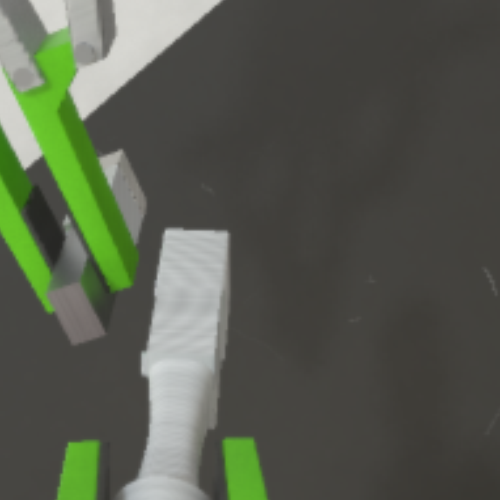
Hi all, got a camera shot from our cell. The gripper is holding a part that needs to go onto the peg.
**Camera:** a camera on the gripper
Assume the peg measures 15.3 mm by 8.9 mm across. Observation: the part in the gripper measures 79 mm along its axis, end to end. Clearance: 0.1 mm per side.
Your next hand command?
Swing the part's tail end 13 degrees closer to the camera, pivoting on its leading end. Twist it 22 degrees counterclockwise, as seen from its tail end. Move the part 25.1 mm left and 21.4 mm farther from the camera. Then guide it straight on.
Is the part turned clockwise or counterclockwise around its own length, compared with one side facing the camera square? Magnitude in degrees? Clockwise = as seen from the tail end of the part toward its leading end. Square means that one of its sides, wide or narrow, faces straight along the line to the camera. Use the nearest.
6 degrees counterclockwise
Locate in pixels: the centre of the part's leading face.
(198, 265)
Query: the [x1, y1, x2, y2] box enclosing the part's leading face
[164, 228, 230, 301]
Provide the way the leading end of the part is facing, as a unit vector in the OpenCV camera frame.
[0.09, -0.63, 0.77]
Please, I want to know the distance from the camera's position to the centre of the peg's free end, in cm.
25.9 cm
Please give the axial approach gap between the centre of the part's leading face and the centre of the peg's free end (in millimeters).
3.1
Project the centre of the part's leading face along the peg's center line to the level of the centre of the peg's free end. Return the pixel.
(198, 259)
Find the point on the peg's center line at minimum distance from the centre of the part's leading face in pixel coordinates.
(73, 320)
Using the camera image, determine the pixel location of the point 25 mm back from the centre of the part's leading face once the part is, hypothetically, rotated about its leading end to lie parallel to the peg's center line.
(191, 322)
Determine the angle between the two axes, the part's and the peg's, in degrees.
13
